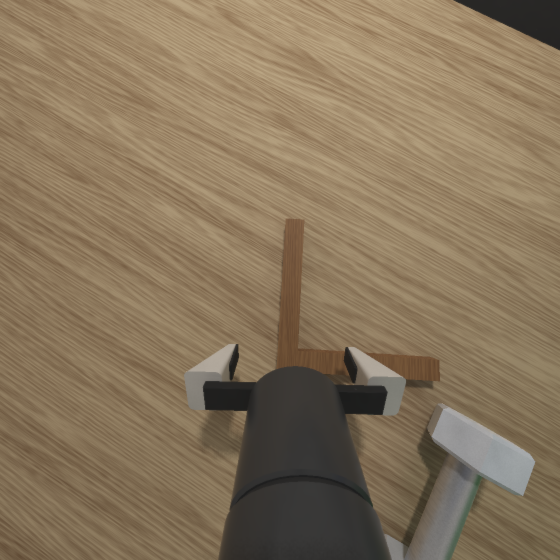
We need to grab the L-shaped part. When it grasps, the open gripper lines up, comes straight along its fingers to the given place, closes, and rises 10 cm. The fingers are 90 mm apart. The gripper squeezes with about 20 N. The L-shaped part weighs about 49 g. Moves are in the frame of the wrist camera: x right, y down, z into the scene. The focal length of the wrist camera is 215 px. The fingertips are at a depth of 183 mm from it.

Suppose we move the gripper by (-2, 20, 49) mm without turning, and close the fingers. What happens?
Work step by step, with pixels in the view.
Open fingertips: (245, 354) and (328, 356)
Their height above the table: -7 mm
Way in: a finger hits the L-shaped part at (340, 374).
Answer: A finger hits the L-shaped part on the way in.
